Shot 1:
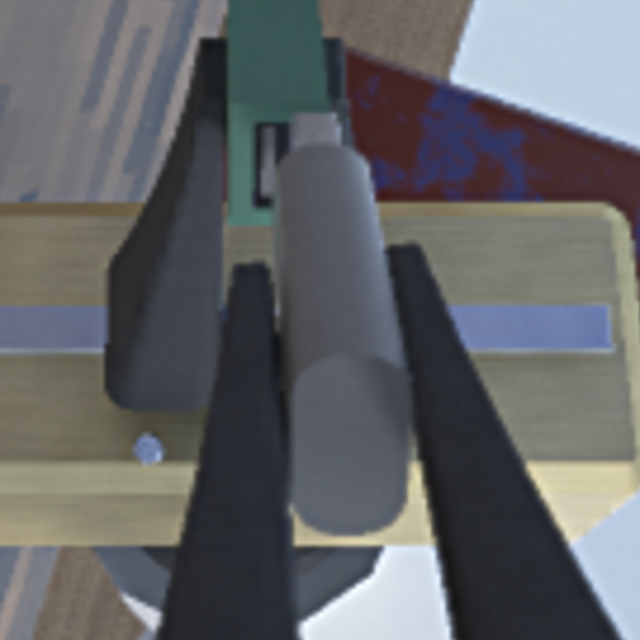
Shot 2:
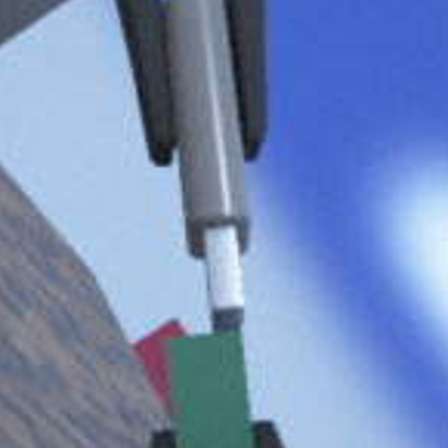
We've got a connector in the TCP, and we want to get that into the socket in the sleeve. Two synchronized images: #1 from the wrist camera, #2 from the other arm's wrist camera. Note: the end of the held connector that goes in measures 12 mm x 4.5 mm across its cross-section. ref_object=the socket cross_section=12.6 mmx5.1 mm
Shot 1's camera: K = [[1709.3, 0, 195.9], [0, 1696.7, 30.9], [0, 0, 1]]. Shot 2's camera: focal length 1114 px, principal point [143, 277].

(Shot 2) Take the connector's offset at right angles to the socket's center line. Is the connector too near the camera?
No
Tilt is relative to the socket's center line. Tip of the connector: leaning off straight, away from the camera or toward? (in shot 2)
Toward
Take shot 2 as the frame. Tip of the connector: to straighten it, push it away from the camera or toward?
Away
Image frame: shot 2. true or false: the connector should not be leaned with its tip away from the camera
false
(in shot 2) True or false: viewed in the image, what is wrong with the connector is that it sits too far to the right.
True
